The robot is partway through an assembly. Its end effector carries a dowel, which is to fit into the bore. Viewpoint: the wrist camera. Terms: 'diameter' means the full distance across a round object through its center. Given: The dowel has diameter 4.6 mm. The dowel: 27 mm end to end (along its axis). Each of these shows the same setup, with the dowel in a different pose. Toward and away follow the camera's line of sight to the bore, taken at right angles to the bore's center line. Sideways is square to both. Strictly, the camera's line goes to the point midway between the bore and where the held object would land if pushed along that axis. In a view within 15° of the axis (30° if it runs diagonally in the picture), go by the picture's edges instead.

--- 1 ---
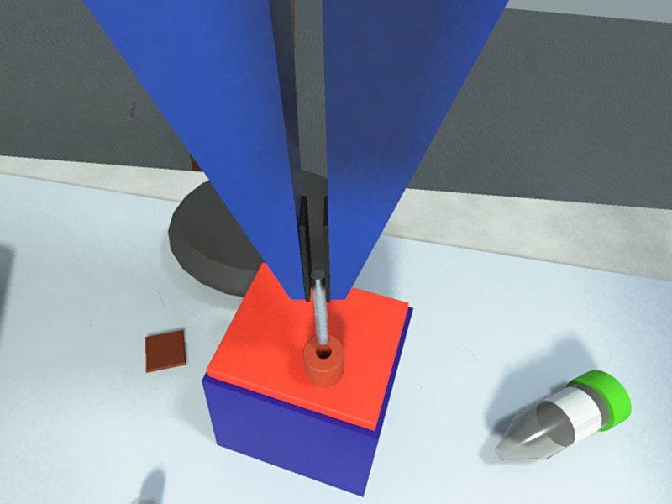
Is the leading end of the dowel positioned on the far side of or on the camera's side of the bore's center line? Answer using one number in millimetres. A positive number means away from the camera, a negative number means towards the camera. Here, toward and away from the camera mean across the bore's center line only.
3
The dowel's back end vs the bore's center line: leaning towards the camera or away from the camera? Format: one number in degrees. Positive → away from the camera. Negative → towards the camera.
17
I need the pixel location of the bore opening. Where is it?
(323, 351)
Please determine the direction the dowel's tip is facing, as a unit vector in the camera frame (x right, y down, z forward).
[0.03, 0.81, 0.59]

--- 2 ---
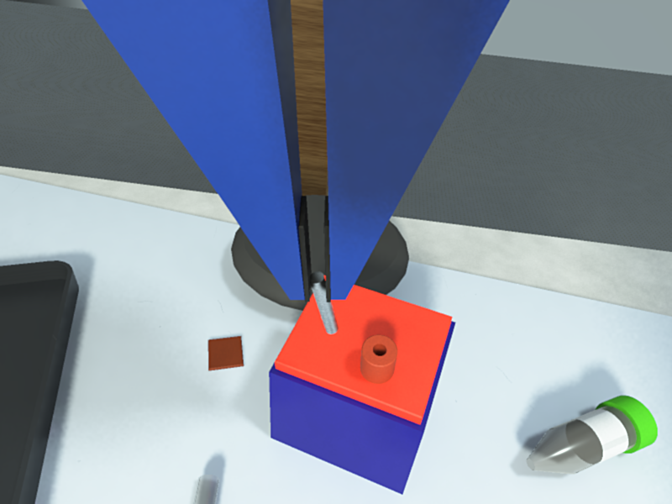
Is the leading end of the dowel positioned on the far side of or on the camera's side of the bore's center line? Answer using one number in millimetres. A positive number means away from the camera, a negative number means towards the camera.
-7
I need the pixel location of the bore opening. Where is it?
(379, 349)
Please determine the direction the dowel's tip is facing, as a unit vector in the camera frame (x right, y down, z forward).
[0.15, 0.66, 0.73]

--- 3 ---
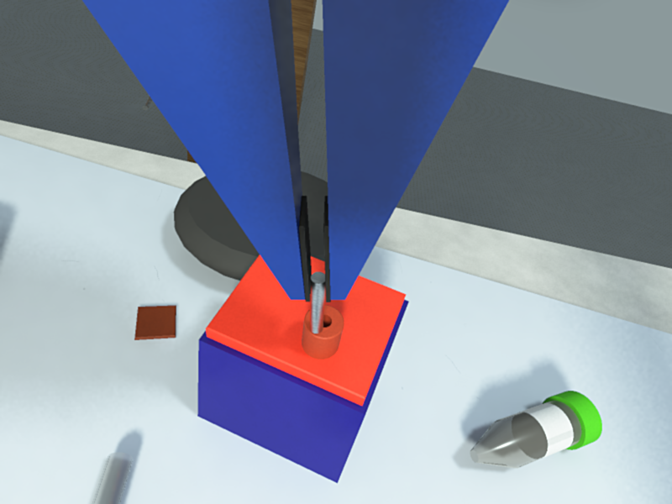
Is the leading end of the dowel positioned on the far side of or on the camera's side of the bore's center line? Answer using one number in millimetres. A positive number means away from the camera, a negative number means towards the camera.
-4
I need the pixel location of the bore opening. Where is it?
(324, 320)
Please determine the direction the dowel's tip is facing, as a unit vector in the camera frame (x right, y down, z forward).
[-0.06, 0.66, 0.75]

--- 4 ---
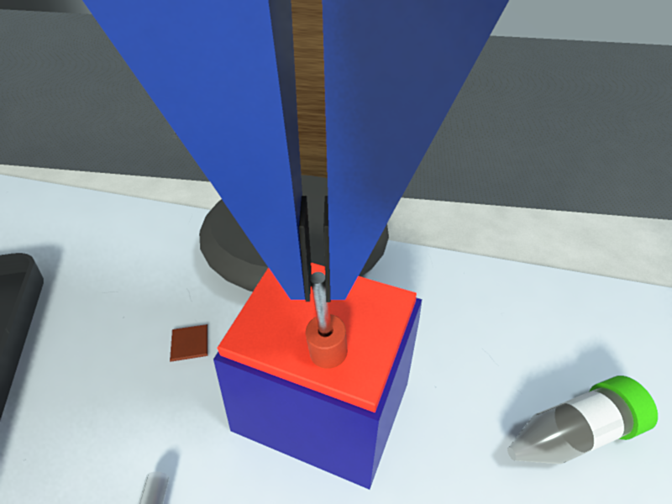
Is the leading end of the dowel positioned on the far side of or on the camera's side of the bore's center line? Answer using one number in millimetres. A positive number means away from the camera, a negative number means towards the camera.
0
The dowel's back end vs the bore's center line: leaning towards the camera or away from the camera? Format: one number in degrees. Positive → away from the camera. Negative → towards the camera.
0
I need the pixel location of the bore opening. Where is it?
(325, 330)
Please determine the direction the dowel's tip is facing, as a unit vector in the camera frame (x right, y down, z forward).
[0.05, 0.65, 0.76]

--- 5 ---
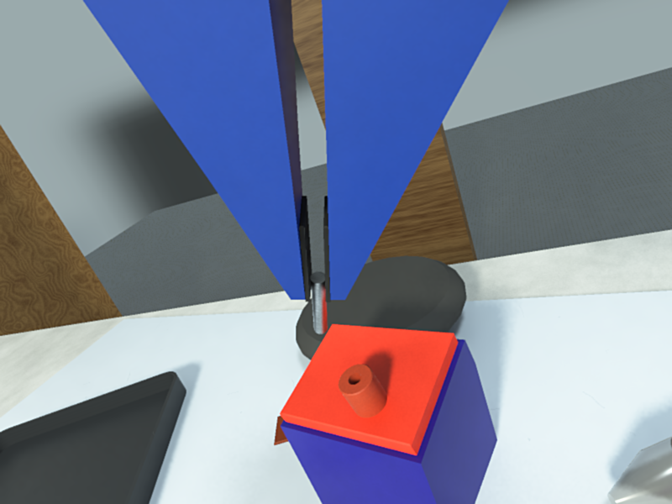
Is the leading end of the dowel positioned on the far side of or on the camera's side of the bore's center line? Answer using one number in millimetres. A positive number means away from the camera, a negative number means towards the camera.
0
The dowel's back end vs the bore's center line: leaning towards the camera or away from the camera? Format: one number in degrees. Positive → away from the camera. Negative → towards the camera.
-24
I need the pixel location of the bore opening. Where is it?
(354, 378)
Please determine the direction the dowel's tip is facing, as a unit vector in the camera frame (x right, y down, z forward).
[-0.01, 0.66, 0.75]

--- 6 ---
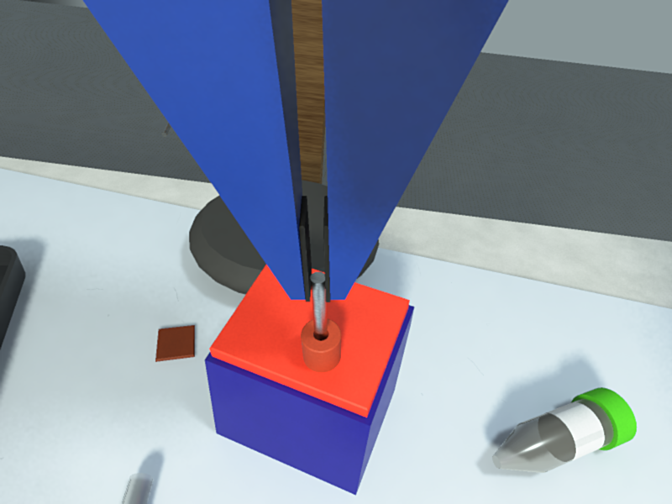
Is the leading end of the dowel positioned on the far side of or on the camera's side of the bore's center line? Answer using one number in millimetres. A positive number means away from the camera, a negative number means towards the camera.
0
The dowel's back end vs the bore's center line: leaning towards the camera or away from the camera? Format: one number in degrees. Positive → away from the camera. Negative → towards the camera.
0
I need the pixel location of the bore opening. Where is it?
(321, 334)
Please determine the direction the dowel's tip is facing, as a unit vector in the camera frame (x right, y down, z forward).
[-0.01, 0.66, 0.75]

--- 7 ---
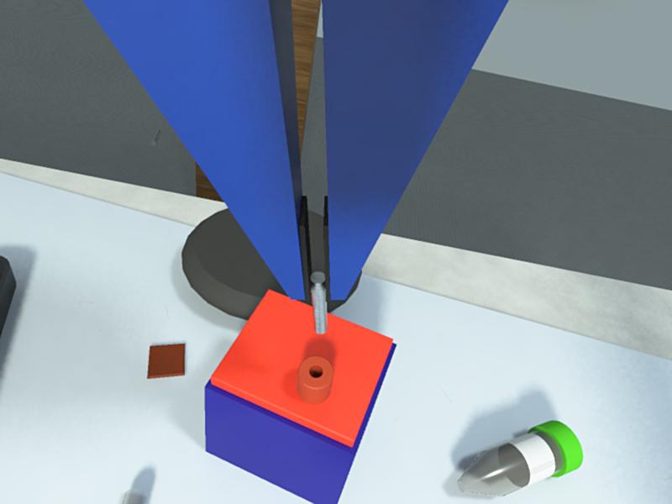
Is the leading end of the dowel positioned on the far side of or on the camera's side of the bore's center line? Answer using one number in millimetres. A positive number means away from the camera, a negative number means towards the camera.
1
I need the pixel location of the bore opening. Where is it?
(316, 371)
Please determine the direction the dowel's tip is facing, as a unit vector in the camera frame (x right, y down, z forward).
[-0.01, 0.66, 0.75]

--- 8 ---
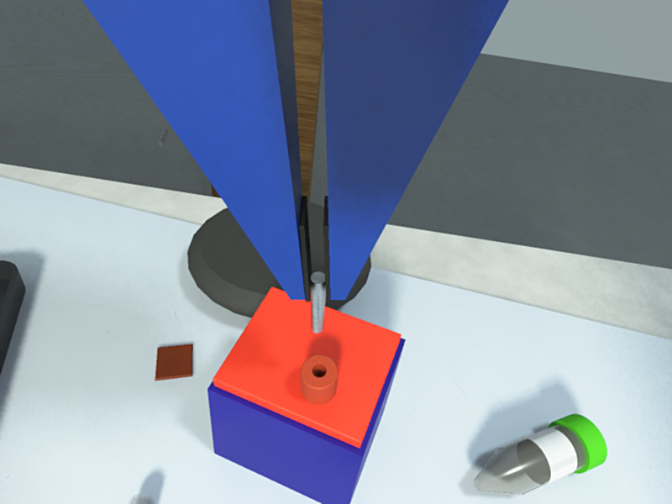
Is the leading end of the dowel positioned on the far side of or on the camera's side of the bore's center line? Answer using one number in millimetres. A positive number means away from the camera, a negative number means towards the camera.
5
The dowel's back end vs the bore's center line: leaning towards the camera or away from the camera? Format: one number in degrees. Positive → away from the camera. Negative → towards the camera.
0
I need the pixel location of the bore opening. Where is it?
(319, 370)
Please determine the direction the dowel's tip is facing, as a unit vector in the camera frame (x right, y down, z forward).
[-0.05, 0.65, 0.76]
